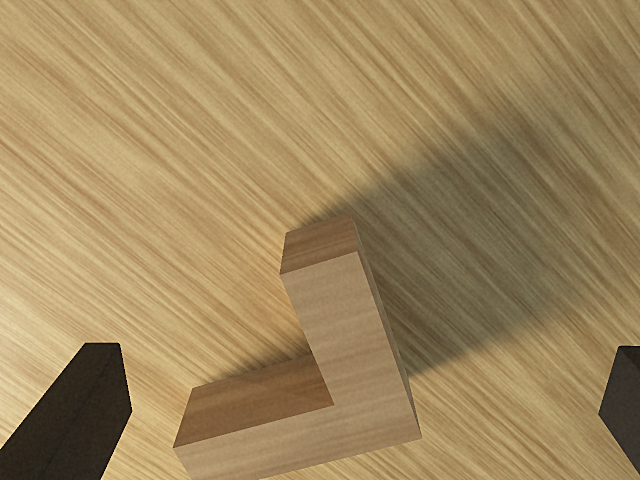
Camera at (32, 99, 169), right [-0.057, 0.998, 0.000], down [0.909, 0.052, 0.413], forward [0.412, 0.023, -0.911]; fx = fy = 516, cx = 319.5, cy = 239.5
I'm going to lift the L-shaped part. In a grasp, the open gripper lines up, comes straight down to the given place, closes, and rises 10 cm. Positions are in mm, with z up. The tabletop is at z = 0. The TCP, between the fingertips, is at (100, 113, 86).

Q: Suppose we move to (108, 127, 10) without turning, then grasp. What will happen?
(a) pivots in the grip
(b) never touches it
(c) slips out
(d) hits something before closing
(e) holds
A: e

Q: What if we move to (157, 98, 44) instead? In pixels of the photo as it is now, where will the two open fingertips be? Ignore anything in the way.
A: (144, 433) and (446, 434)

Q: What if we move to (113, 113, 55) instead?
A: (171, 340) and (534, 342)

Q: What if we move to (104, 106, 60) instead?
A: (134, 324) and (522, 326)

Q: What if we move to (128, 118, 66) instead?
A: (183, 418) and (558, 420)

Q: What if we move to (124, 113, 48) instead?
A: (179, 359) and (517, 361)
